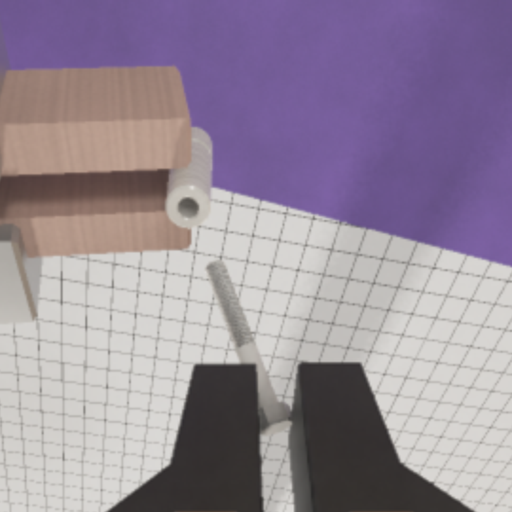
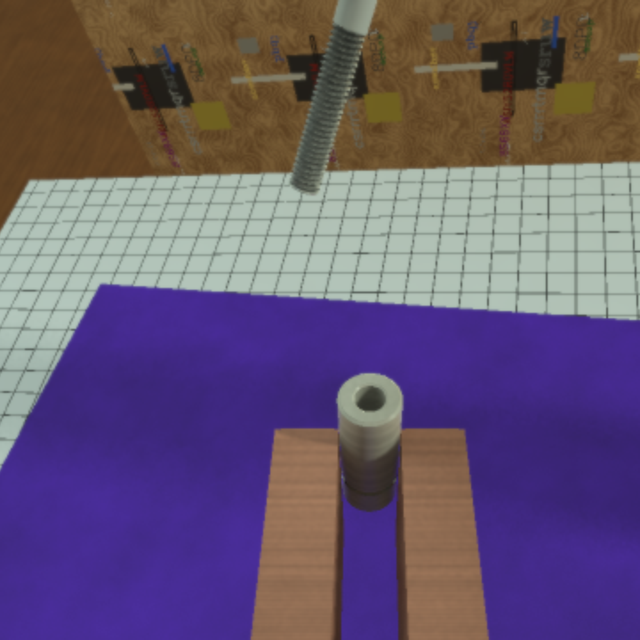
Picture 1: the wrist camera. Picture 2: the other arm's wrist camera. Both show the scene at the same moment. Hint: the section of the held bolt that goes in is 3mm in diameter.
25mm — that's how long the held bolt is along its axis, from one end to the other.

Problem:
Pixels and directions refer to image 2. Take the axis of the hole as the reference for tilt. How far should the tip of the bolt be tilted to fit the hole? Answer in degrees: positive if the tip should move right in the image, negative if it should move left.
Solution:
+20.4°
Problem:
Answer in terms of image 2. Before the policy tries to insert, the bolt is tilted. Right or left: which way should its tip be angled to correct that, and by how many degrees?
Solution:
Right, 20.4 degrees
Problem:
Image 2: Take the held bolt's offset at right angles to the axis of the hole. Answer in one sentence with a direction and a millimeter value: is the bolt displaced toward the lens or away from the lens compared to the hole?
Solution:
It is displaced 5 mm away from the lens.
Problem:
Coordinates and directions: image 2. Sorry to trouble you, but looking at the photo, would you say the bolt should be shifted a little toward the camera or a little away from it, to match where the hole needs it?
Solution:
toward
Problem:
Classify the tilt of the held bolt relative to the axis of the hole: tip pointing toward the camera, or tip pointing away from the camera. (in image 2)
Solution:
toward
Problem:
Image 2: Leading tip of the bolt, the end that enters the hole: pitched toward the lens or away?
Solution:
Toward the lens
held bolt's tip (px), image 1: (214, 266)
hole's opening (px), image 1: (188, 208)
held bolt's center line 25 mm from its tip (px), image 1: (275, 425)
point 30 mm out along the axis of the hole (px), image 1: (179, 318)
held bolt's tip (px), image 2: (303, 188)
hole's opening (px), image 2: (370, 397)
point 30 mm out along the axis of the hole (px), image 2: (371, 188)
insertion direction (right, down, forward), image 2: [0.00, 0.52, 0.85]
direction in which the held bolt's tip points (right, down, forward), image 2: [-0.33, 0.75, 0.58]
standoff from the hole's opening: 26 mm
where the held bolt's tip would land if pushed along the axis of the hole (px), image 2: (320, 366)
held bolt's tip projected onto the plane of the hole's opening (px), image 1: (216, 174)
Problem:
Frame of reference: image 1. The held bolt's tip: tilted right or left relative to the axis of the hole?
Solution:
left
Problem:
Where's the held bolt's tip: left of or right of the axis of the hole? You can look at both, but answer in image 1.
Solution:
right
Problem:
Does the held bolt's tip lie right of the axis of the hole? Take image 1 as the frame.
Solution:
yes
